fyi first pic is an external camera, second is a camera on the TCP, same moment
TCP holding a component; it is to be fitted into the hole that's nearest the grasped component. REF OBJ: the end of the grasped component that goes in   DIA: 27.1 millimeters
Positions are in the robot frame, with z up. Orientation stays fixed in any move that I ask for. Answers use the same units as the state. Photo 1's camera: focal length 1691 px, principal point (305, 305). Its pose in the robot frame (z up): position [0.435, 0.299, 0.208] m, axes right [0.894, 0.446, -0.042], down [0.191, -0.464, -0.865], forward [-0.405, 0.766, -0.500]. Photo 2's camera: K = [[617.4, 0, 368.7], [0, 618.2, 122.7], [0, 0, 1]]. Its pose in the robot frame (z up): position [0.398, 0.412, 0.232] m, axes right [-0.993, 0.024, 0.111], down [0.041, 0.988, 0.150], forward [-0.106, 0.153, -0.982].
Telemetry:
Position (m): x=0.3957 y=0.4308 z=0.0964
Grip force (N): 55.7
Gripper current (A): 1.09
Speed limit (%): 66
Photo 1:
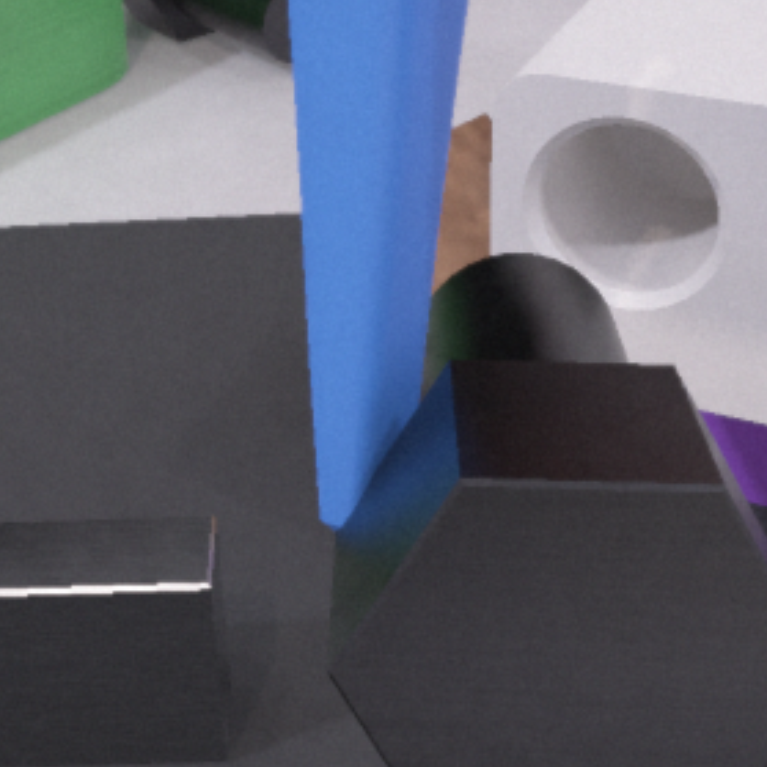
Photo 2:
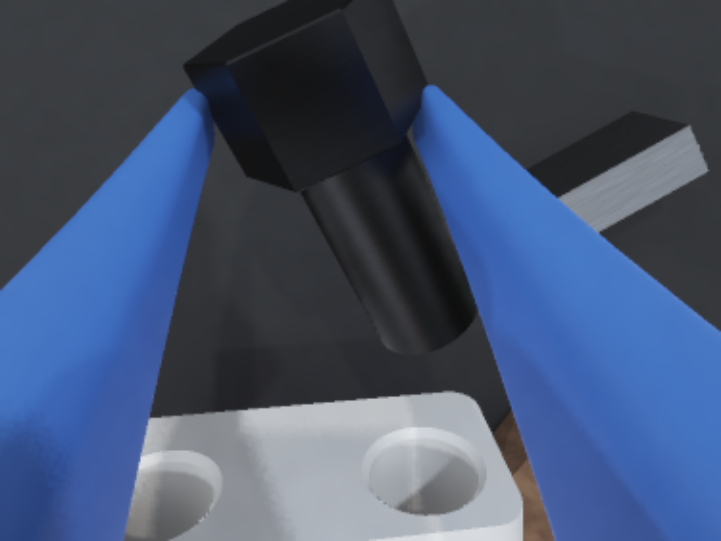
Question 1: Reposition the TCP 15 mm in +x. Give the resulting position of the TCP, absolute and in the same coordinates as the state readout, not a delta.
x=0.4107 y=0.4308 z=0.0964
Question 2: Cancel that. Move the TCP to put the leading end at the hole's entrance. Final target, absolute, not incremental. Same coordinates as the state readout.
x=0.3972 y=0.4738 z=0.0963
